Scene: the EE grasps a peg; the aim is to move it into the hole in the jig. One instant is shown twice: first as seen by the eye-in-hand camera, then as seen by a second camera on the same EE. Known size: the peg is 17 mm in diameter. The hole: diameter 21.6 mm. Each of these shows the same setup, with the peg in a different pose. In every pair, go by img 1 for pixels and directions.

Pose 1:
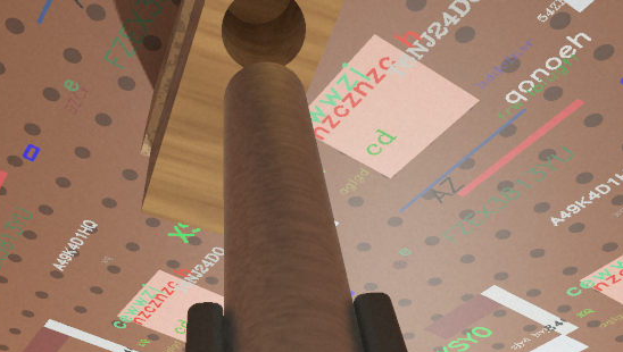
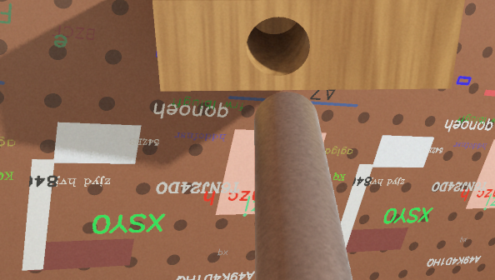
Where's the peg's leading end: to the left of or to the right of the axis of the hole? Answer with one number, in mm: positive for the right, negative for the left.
-1.9

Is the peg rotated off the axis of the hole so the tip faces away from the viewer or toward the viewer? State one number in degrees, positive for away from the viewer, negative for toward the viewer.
0

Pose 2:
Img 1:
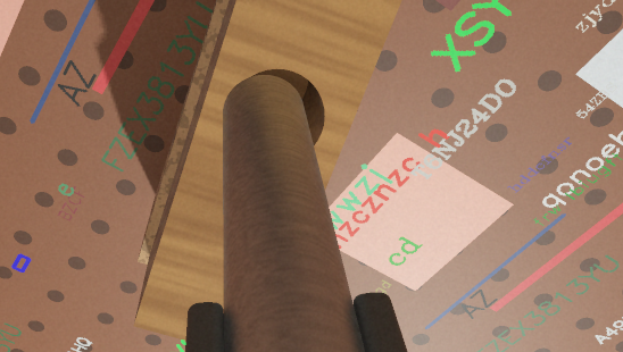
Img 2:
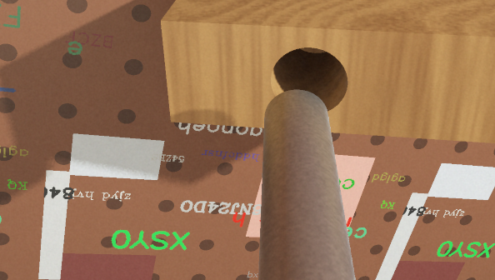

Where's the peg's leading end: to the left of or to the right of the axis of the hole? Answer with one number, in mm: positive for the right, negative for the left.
-3.4

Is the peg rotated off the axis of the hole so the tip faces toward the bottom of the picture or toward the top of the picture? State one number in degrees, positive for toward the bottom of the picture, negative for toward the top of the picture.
-7

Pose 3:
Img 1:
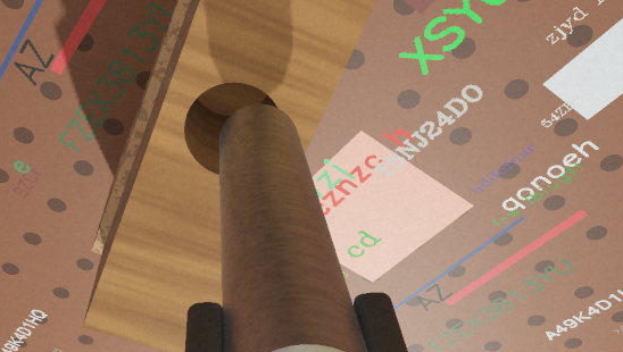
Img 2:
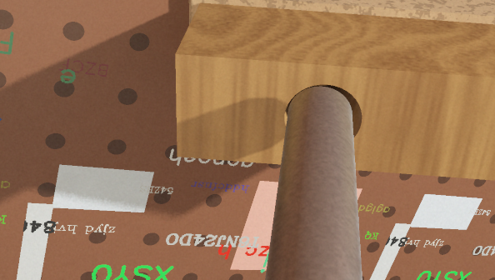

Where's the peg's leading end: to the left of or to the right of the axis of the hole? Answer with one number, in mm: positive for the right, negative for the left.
5.1

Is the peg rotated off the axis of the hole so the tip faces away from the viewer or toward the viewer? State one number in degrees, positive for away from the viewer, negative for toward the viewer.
3
